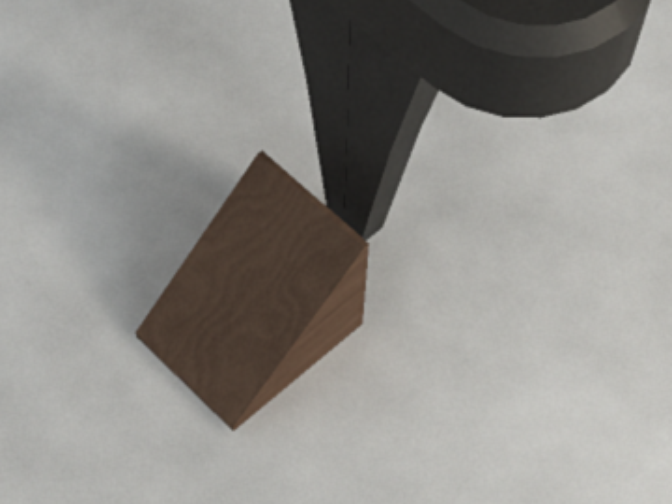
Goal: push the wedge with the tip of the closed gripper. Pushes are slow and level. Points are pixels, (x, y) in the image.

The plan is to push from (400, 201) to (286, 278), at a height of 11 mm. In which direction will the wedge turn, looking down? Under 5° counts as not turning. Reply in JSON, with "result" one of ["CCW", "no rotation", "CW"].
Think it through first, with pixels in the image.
In the image, it goes mostly left.
The center of mass is at (267, 289). Projected to the push's height, it's at (268, 296).
The push's line passes through the center of mass.
Pushing left, through the center of mass, slides it with almost no turn.
Answer: {"result": "no rotation"}
